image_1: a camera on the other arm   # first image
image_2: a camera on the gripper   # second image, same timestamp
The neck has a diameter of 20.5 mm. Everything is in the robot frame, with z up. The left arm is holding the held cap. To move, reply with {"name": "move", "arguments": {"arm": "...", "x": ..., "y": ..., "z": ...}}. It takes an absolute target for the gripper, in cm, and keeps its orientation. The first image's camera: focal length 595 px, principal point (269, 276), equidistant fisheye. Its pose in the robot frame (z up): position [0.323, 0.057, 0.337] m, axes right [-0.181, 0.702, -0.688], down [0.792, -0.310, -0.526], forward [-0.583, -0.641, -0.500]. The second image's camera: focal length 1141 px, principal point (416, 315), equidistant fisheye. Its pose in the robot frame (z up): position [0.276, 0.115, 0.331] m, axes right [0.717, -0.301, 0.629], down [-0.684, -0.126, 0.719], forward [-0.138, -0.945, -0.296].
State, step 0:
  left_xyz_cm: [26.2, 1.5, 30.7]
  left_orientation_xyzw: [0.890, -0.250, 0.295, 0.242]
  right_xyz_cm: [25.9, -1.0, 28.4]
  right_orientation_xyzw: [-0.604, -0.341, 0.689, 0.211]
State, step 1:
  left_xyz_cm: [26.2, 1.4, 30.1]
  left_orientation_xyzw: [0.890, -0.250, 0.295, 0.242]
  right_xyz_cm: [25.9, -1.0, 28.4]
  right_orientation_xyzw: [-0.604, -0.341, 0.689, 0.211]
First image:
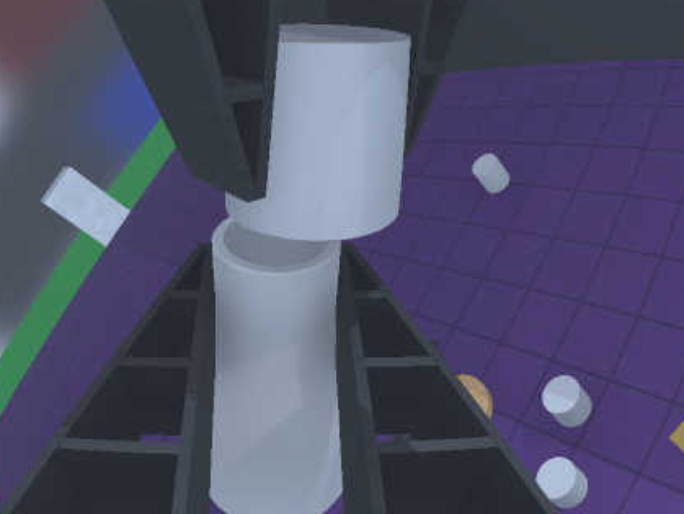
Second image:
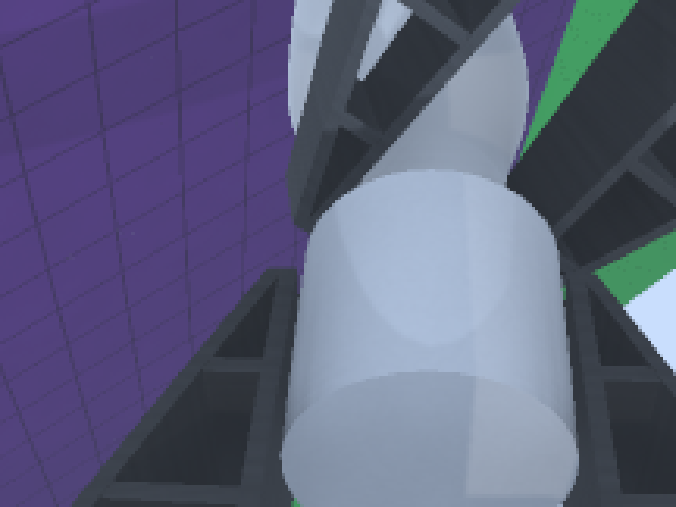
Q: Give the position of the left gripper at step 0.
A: [26.2, 1.5, 30.7]
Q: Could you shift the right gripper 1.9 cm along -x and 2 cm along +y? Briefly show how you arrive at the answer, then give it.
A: Now at [25.9, -1.0, 28.4]
Move by [-1.9, 2.0, 0.0]
x: 25.9 - 1.9 = 24.0
y: -1.0 + 2.0 = 1.0
z: 28.4 + 0.0 = 28.4
Final answer: {"name": "move", "arguments": {"arm": "right", "x": 24.0, "y": 1.0, "z": 28.4}}
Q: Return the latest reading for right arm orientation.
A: [-0.604, -0.341, 0.689, 0.211]
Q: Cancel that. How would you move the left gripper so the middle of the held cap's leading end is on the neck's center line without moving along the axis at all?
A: {"name": "move", "arguments": {"arm": "left", "x": 25.7, "y": 0.8, "z": 30.4}}
